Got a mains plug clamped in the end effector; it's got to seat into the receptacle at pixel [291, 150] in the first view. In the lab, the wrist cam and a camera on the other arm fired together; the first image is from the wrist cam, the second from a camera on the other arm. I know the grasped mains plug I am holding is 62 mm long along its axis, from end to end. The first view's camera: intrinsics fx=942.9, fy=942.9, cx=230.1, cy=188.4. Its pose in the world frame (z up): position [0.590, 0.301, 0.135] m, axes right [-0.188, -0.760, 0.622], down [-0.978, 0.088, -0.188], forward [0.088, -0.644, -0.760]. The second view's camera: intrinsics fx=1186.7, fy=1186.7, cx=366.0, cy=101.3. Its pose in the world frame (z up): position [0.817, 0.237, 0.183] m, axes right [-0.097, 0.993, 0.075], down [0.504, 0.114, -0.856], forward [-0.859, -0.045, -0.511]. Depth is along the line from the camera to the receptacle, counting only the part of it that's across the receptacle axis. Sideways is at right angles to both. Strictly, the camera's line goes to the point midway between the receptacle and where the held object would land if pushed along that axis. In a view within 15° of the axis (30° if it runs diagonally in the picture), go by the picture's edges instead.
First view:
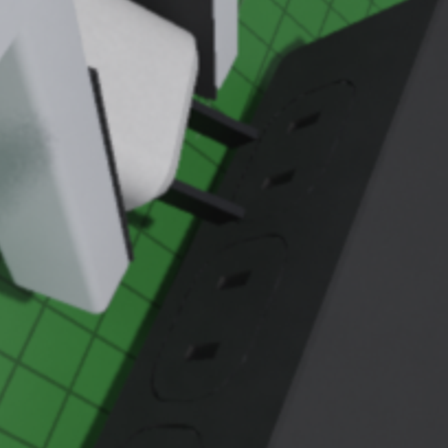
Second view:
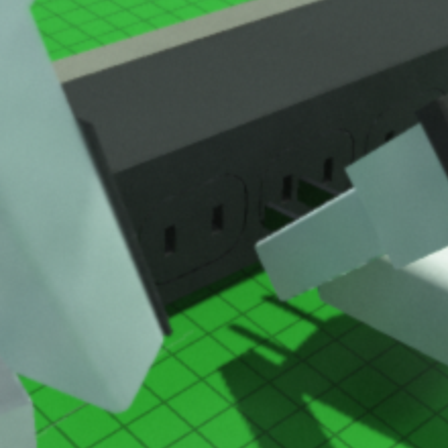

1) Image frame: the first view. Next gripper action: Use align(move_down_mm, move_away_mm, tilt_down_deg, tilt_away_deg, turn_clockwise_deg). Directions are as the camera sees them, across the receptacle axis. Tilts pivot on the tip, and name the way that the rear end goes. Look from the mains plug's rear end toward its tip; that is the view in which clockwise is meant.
align(-8.8, 15.4, -14, 8, 0)
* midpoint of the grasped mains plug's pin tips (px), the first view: (240, 179)
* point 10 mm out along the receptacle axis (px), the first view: (251, 113)
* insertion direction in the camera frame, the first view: [0.69, 0.59, 0.42]
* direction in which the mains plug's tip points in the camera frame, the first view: [0.78, 0.35, 0.51]
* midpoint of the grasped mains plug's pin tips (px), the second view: (282, 200)
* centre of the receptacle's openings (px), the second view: (194, 229)
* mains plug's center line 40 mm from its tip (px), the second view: (439, 275)
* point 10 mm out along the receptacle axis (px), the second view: (221, 252)
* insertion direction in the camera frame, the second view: [-0.67, -0.42, 0.61]
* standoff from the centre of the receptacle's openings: 10.6 mm
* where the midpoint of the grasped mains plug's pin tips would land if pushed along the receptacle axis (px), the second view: (253, 178)
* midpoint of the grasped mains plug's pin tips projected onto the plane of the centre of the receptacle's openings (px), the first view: (287, 219)
